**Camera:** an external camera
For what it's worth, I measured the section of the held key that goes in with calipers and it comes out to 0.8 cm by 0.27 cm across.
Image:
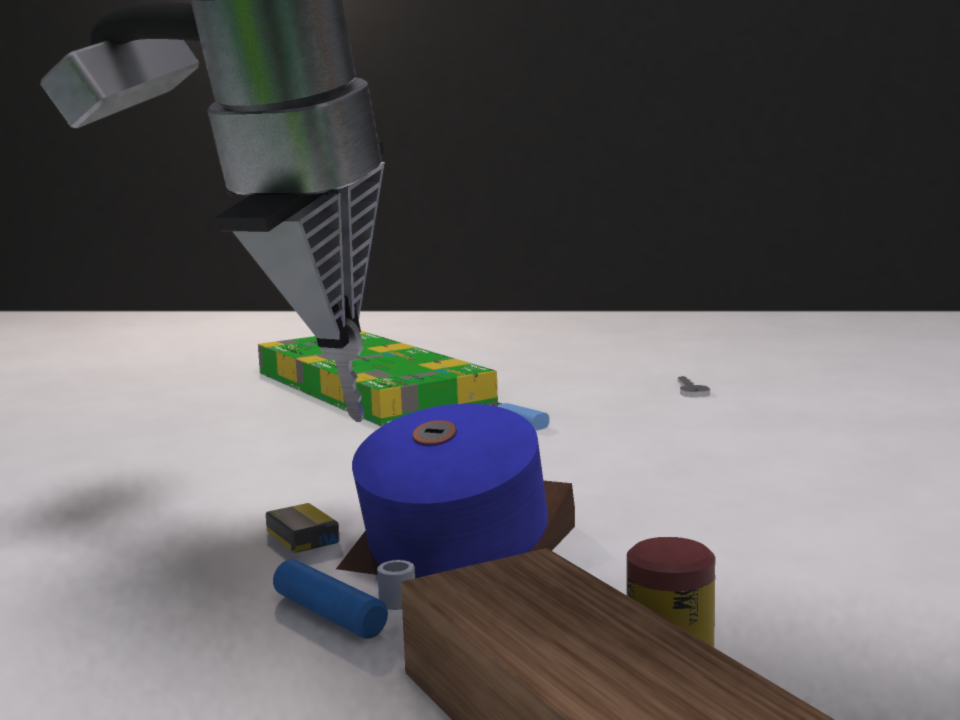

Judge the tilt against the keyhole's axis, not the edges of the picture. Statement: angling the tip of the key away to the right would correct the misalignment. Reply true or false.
false
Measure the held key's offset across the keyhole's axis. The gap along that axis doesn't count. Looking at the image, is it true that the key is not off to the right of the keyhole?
Yes
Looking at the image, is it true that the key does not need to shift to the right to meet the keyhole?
No
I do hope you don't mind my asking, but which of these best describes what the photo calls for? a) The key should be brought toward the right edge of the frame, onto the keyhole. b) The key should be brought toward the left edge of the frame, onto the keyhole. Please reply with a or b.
a
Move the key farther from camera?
No
